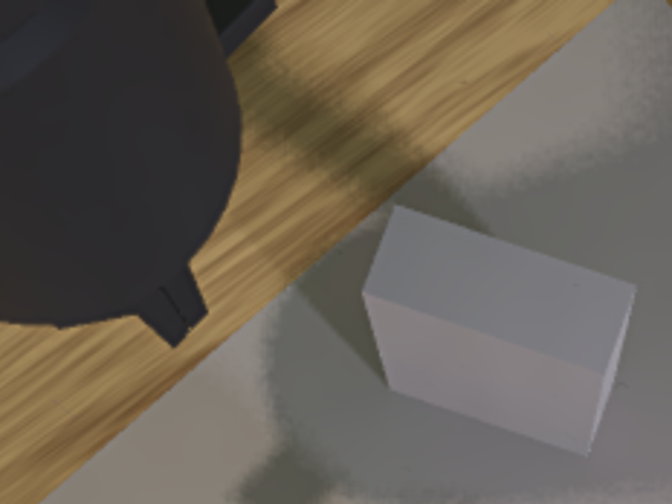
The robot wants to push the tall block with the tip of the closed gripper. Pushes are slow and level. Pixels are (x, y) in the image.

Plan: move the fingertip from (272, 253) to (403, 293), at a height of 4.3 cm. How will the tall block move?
It slides along with almost no turn.
